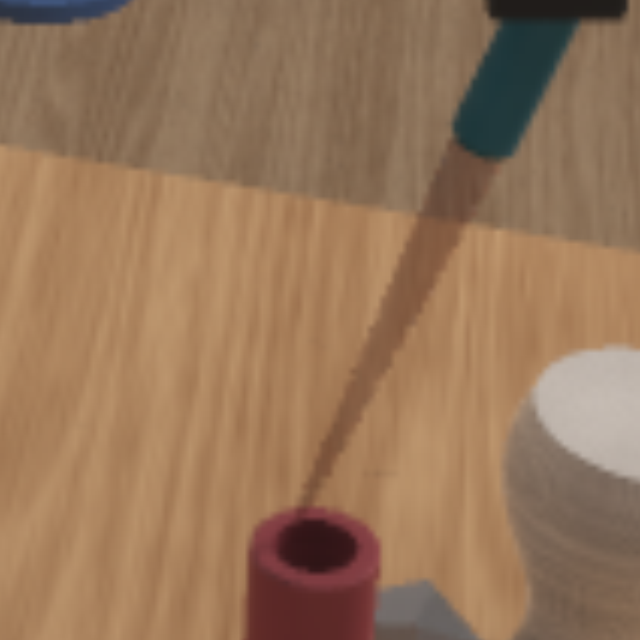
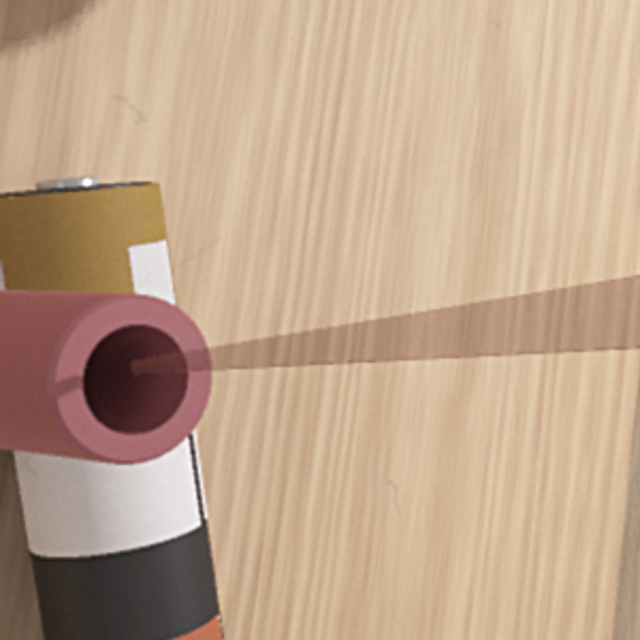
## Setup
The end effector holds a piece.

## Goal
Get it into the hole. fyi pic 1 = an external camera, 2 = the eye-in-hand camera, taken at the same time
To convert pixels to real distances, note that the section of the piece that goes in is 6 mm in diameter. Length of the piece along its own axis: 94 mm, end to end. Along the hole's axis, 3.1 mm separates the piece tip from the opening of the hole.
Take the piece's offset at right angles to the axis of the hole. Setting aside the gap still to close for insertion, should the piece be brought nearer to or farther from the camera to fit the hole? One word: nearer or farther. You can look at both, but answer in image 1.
nearer
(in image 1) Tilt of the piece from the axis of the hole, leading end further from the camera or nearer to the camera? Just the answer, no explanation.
nearer
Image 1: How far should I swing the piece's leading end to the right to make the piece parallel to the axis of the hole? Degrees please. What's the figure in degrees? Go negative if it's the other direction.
19
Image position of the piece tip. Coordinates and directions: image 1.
x=298, y=517
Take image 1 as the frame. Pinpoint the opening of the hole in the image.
x=315, y=545
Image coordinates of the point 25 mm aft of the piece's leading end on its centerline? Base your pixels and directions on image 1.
x=389, y=329
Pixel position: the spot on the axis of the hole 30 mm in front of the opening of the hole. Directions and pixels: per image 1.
x=333, y=325
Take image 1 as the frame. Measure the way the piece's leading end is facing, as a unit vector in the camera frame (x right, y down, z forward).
[-0.38, 0.81, 0.45]
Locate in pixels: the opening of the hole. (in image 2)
x=137, y=379
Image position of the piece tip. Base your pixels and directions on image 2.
x=135, y=367
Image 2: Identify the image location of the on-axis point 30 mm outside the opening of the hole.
x=366, y=398
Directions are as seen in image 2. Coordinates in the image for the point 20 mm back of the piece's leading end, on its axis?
x=351, y=343
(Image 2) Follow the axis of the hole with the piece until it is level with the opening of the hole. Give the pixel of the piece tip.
x=114, y=365
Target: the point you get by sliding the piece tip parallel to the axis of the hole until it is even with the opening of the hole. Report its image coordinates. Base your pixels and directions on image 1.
x=296, y=538
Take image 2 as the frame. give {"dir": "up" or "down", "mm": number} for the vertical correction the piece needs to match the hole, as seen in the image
{"dir": "down", "mm": 1.0}
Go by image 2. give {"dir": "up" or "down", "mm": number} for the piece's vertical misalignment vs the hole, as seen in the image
{"dir": "up", "mm": 1.0}
